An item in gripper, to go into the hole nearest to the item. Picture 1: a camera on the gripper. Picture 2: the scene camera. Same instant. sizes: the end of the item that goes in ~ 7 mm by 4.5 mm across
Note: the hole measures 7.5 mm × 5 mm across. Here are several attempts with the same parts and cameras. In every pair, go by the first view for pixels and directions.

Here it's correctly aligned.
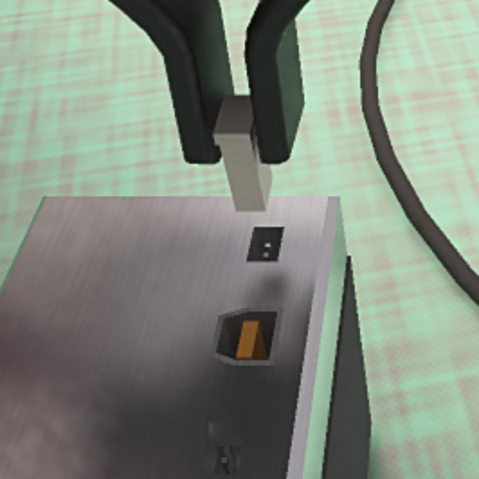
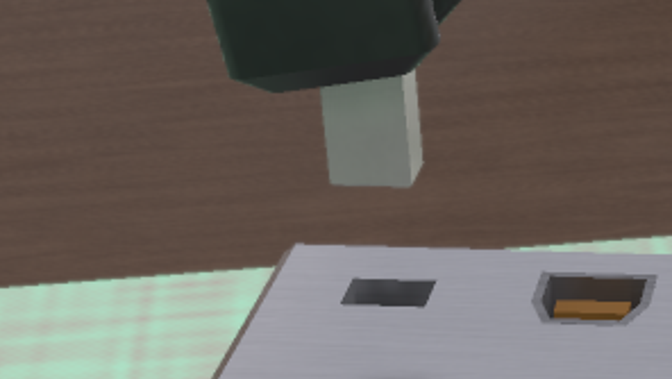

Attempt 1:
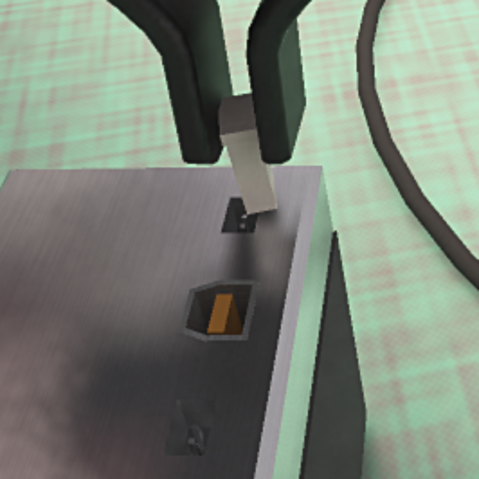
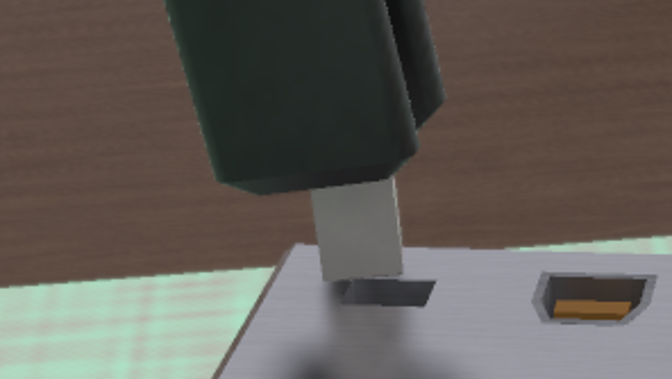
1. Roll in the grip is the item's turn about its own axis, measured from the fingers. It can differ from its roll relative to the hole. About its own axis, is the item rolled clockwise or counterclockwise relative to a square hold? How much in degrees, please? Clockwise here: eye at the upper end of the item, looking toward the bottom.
13 deg counterclockwise
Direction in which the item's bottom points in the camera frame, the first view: [0.06, 0.74, 0.67]

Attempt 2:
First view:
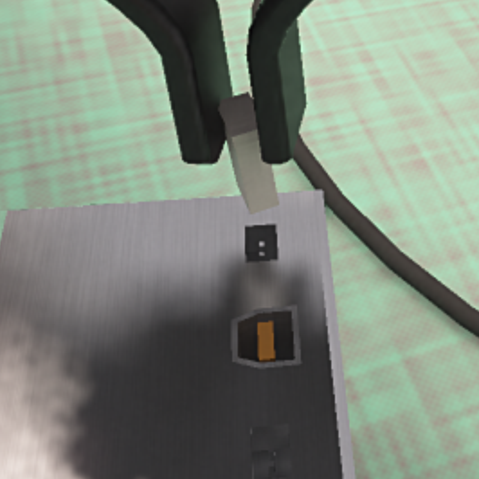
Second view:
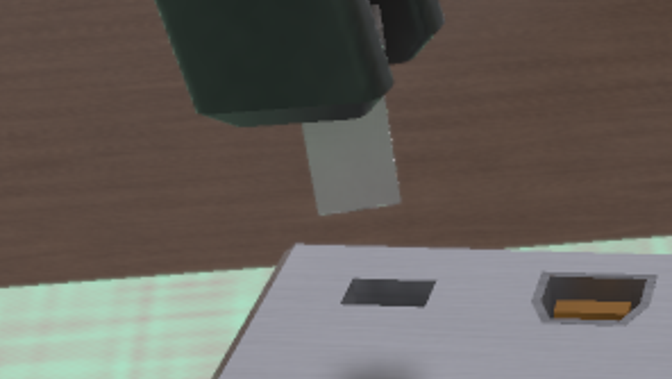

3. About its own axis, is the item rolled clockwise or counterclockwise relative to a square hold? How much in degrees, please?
27 deg counterclockwise
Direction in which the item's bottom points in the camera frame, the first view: [0.00, 0.73, 0.69]

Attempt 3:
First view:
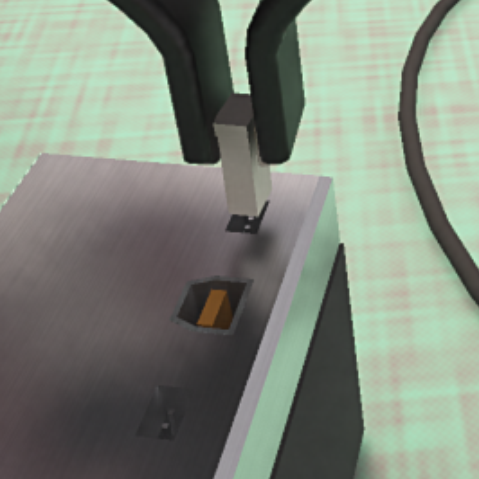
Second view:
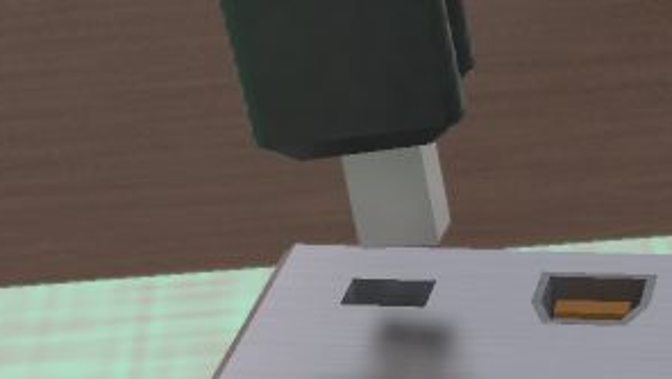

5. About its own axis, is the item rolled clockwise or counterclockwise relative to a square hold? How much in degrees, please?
8 deg clockwise
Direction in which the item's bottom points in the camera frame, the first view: [-0.03, 0.82, 0.57]
